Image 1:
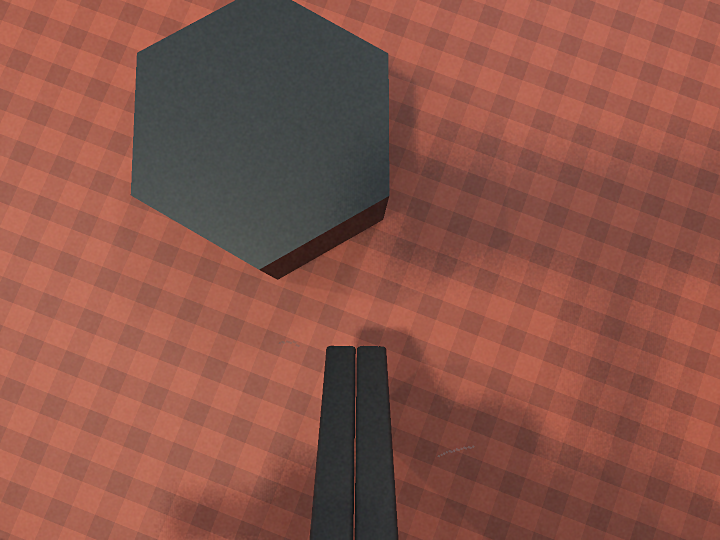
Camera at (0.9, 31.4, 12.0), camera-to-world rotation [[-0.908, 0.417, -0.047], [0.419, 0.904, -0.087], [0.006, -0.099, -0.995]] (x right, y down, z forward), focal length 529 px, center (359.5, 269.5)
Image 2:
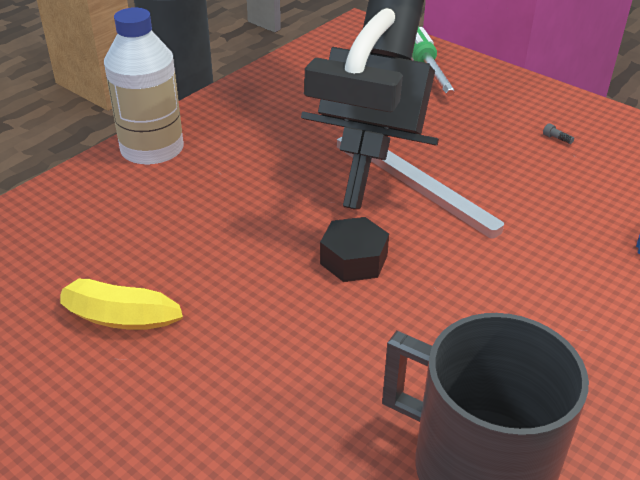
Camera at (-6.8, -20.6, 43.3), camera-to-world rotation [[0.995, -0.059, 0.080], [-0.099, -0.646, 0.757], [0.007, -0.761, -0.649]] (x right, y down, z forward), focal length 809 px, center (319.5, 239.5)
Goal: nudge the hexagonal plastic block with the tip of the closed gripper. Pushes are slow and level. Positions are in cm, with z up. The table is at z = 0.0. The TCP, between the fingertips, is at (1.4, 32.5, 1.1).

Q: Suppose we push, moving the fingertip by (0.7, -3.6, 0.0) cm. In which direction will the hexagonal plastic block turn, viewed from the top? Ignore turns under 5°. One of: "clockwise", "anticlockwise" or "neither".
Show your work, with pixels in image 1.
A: The push goes from (355, 381) to (251, 238).
In image 1, it goes mostly up.
The center of mass is at (271, 144).
The push's line passes left of the center of mass.
Pushing up, left of the center of mass, turns it clockwise.
Answer: clockwise
